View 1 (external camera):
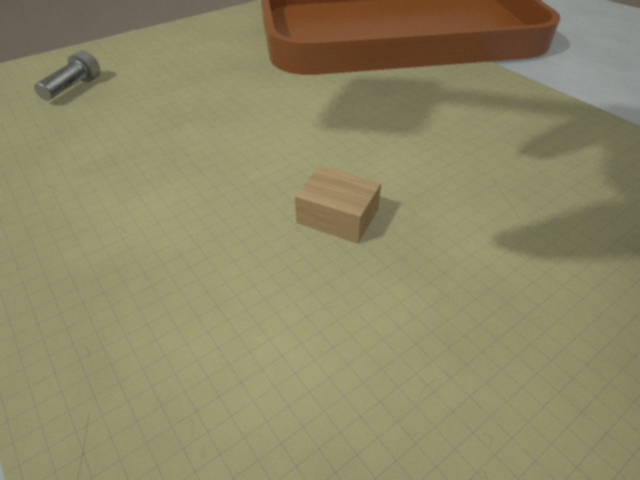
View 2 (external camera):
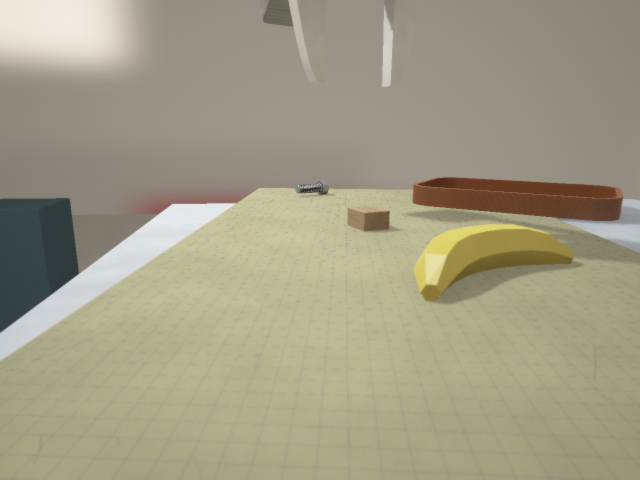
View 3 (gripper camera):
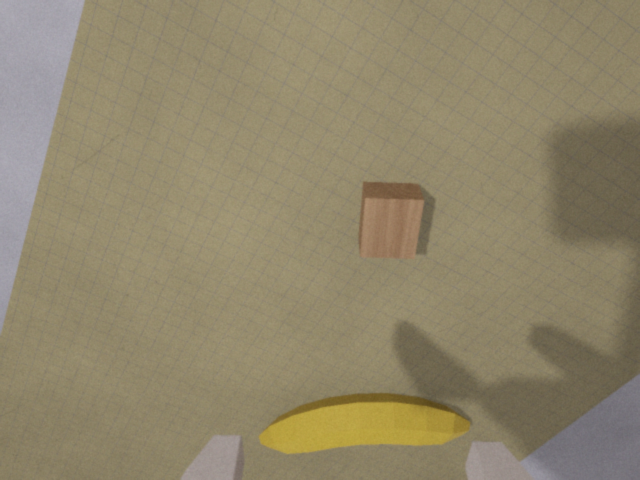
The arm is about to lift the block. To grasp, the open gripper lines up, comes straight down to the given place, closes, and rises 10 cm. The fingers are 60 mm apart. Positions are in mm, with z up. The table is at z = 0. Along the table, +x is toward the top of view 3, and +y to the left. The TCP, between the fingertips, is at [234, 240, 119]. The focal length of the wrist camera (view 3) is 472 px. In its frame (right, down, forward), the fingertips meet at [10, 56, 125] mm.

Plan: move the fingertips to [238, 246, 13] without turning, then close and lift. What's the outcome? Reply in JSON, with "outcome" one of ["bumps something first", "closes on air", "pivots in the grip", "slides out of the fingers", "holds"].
{"outcome": "bumps something first"}

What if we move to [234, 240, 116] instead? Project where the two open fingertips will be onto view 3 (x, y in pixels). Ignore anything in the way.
[244, 436] and [466, 442]

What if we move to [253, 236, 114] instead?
[255, 383] and [492, 389]

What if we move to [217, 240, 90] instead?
[261, 398] and [438, 403]

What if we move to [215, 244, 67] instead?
[258, 353] and [415, 356]

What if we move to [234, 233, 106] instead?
[274, 404] and [481, 409]

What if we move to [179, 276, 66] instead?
[190, 411] and [331, 414]

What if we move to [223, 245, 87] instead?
[246, 378] and [424, 382]
